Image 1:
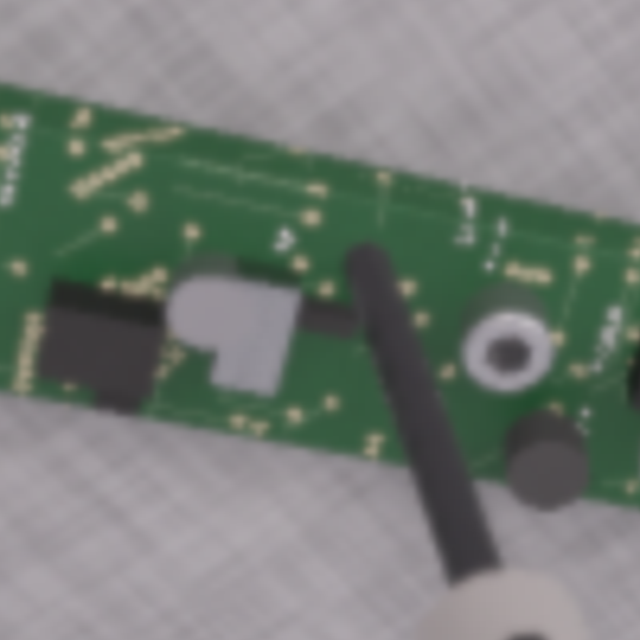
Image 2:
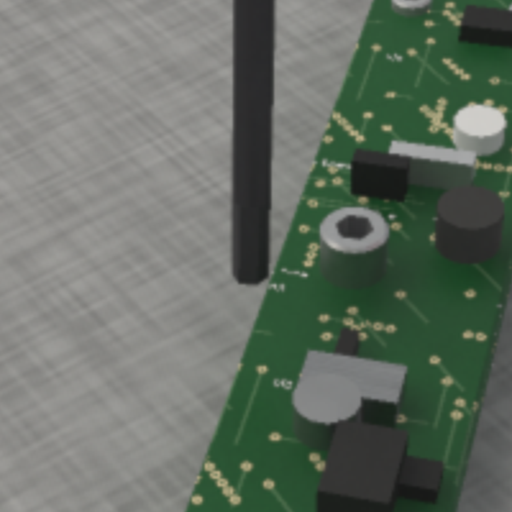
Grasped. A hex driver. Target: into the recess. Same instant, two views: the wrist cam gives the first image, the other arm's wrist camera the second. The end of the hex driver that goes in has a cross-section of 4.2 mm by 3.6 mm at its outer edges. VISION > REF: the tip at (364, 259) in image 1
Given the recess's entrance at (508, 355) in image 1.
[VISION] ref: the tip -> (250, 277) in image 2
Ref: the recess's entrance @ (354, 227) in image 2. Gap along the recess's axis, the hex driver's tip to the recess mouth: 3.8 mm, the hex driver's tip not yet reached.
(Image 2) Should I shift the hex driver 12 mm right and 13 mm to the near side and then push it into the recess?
No. That move goes the wrong way. Tilt the hex driver's back end 9° to the near side, pivoting on its tip. Twist it 7° clockwise, as seen from its back end. Shift the hex driver 12 mm right and 13 mm to the far side. Then push it straight in.
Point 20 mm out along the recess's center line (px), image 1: (523, 484)
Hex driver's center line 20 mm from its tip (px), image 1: (410, 391)
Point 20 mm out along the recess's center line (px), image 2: (360, 83)
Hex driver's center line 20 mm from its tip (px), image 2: (252, 111)
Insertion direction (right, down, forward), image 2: [0.05, 0.65, 0.76]
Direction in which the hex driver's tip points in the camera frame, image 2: [0.02, 0.76, 0.65]
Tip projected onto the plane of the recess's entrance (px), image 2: (250, 302)
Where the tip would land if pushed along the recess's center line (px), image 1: (364, 238)
